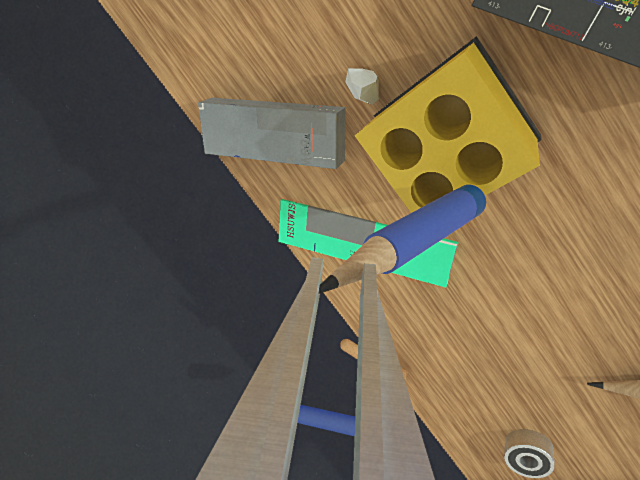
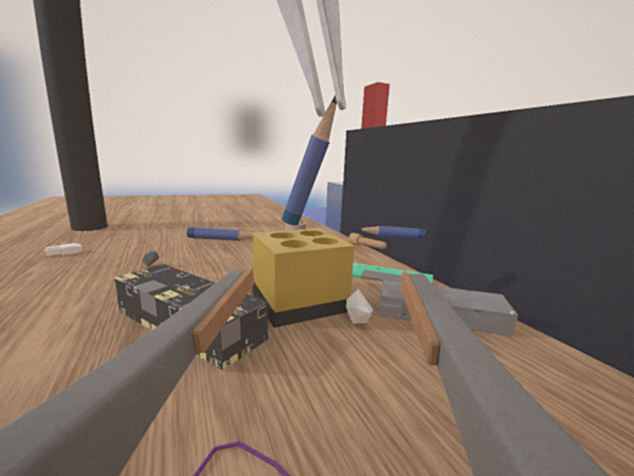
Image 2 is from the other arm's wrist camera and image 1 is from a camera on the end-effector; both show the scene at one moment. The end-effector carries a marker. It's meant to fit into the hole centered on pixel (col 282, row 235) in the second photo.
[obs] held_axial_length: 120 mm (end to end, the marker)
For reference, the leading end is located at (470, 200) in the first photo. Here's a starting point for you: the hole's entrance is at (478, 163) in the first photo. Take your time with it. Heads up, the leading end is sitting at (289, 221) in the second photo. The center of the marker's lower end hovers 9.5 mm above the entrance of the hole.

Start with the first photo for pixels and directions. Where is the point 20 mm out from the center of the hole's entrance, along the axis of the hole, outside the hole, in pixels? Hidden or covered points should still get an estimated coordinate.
(475, 176)
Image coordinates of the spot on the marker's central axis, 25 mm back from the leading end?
(447, 214)
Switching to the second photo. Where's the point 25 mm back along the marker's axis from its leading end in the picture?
(298, 198)
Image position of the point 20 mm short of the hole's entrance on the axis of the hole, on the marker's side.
(282, 213)
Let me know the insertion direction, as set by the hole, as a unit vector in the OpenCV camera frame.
[-0.04, 0.96, 0.28]
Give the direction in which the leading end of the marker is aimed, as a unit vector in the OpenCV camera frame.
[-0.36, 0.85, 0.38]
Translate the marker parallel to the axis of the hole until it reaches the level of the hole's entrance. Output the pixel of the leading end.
(289, 231)
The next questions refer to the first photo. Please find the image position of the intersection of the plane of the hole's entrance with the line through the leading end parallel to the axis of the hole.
(472, 193)
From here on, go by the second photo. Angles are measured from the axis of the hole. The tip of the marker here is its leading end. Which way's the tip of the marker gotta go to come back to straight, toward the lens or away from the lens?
Toward
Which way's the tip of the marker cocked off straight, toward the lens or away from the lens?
Away
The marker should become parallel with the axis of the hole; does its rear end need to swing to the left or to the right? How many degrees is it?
Left, 18 degrees
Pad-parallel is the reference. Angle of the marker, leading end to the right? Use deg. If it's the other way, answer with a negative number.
-36
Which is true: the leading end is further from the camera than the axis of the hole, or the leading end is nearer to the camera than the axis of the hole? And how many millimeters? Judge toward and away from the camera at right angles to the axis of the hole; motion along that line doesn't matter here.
Further, 15.5 mm
